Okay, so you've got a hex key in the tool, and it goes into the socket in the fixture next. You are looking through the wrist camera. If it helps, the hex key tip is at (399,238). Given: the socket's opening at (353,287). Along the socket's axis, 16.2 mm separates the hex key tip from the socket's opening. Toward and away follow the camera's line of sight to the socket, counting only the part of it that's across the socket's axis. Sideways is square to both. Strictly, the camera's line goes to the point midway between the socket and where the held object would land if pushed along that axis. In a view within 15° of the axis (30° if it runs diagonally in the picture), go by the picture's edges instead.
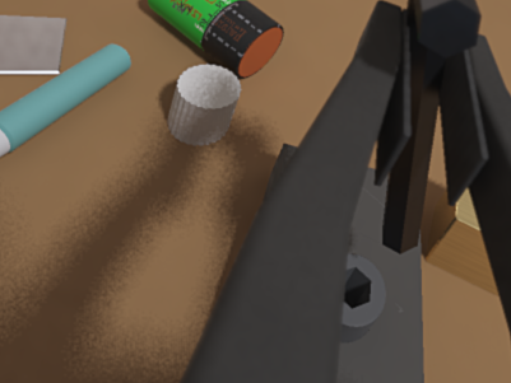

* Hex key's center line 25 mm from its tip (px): (409,158)
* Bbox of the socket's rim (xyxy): [336, 267, 371, 308]
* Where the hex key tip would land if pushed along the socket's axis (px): (375,274)
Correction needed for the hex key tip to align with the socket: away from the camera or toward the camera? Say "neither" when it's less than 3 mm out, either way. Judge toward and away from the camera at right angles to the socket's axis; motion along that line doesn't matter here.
Toward
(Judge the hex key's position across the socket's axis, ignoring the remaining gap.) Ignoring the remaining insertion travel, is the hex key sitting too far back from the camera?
Yes.
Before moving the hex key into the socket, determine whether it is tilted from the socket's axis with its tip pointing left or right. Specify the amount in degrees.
17.9 degrees right
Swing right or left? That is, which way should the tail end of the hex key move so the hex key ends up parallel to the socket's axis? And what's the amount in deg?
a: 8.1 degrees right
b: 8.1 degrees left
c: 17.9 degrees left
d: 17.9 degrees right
d
